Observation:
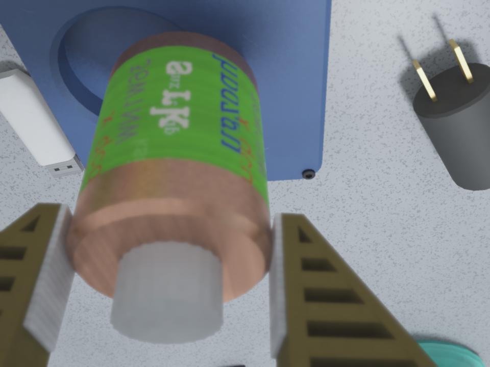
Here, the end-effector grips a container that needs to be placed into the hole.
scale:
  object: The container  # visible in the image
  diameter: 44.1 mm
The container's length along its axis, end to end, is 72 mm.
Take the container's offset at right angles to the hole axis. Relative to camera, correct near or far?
Far

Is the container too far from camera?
No

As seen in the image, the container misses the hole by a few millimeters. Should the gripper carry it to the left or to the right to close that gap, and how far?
To the left, 16.0 mm

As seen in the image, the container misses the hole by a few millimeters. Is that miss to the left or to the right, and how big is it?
To the right, 16.0 mm

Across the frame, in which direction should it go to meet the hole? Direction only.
left

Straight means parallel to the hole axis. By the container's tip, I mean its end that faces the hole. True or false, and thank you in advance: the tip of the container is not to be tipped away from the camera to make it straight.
True
